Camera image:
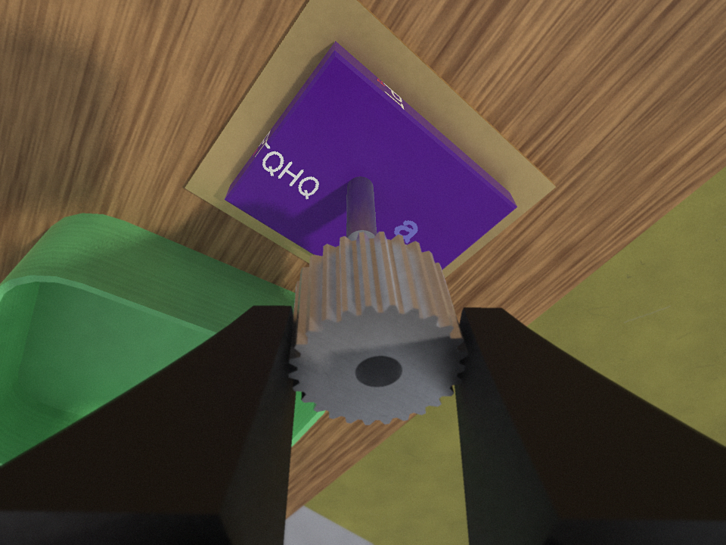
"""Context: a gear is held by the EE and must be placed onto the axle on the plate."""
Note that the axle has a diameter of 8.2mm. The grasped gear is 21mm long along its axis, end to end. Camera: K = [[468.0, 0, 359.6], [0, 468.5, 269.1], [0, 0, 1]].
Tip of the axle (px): x=361, y=243
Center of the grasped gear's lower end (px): x=370, y=294
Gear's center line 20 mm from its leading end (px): x=378, y=366
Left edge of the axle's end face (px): x=346, y=243
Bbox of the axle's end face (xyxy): [346, 230, 377, 255]
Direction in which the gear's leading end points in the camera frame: [-0.05, -0.61, 0.79]
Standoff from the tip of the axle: 25 mm
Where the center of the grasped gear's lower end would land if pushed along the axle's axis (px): x=367, y=229

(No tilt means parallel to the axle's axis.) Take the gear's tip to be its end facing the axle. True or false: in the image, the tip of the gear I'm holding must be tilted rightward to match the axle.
True

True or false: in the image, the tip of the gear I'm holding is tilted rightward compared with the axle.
False

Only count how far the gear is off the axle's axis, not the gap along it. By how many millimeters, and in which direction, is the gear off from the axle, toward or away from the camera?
4 mm toward the camera

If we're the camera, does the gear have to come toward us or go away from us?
away from us

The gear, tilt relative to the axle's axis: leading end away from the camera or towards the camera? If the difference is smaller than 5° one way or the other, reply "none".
none

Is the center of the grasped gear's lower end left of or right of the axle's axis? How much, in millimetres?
Right, 2 mm

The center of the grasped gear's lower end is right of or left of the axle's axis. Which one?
Right
